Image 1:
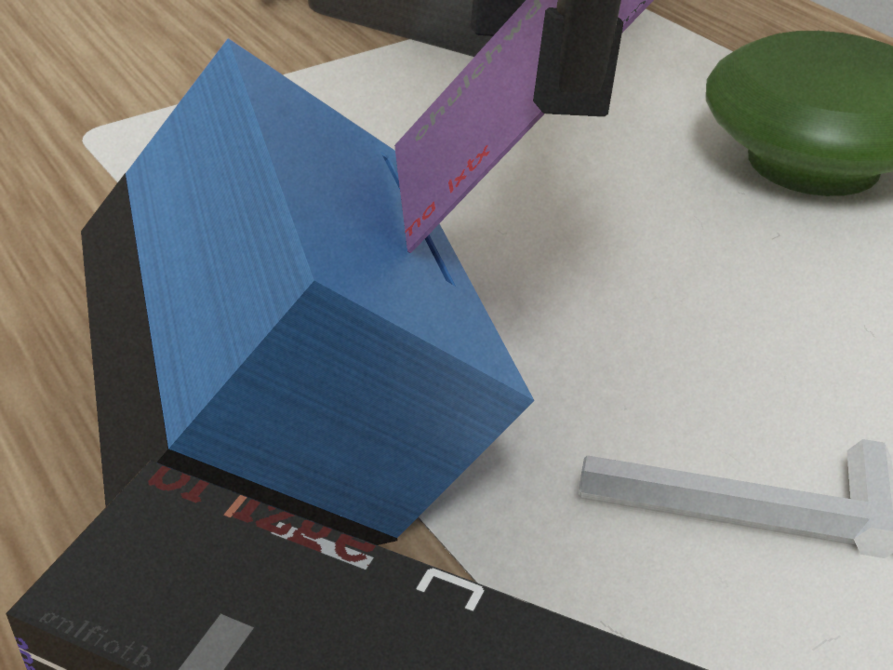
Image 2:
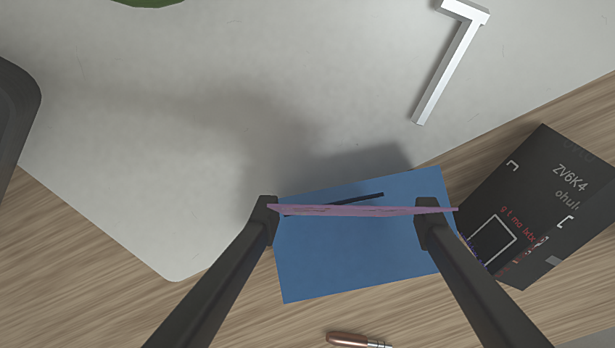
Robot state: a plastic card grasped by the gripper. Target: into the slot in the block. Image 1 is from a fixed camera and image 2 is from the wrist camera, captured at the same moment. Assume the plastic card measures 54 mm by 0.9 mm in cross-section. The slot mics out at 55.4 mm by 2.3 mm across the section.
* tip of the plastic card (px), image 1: (401, 195)
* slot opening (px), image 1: (415, 213)
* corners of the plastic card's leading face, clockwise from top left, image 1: (394, 147), (397, 150), (409, 250), (406, 248)
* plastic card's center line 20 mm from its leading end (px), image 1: (460, 131)
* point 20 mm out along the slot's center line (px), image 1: (472, 148)
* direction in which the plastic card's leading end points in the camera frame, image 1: [-0.67, 0.66, 0.36]
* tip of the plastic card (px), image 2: (334, 214)
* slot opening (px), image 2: (333, 204)
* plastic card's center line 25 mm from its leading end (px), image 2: (339, 213)
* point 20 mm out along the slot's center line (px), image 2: (334, 202)
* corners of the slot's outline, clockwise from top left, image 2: (283, 212), (383, 191), (384, 196), (284, 216)
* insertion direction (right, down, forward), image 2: [0.05, 0.14, 0.99]
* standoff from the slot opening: 0.2 cm
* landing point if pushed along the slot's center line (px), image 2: (334, 215)
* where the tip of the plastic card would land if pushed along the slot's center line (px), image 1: (396, 200)

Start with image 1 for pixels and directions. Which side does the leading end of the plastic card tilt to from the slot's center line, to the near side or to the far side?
far side

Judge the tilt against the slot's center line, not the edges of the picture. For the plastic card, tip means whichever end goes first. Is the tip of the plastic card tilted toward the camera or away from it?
away

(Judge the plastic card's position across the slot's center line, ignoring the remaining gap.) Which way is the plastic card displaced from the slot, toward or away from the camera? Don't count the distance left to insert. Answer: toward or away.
toward

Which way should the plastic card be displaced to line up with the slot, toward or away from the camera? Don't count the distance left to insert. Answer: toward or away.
away

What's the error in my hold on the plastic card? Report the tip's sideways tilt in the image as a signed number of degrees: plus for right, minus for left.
-2°

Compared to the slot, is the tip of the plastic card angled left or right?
Left.

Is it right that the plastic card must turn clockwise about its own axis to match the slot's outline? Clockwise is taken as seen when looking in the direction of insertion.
no

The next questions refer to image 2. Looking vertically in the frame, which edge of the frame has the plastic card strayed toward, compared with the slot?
The bottom edge
